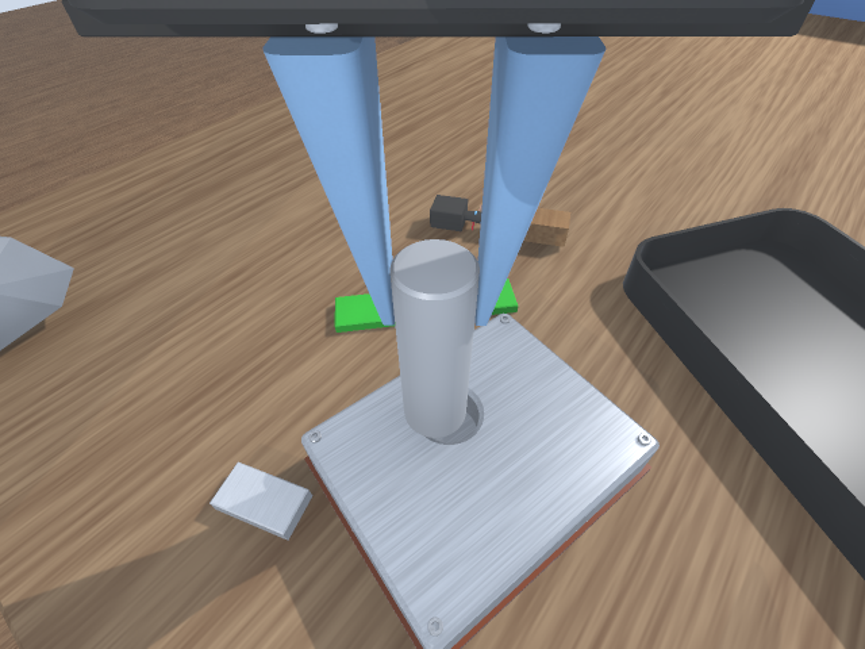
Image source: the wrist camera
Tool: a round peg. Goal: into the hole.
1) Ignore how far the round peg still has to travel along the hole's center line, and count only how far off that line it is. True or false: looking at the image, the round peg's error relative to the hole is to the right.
False

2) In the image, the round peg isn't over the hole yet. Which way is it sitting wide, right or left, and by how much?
Left, 5.6 mm

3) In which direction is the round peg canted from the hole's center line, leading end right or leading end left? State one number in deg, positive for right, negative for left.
-1
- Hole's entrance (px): (448, 412)
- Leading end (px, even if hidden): (435, 410)
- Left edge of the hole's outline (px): (417, 412)
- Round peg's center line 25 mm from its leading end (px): (435, 375)
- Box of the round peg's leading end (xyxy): [407, 387, 463, 436]
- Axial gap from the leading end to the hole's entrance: 3.6 mm
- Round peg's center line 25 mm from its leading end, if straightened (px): (434, 375)
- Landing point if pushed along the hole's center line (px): (435, 415)
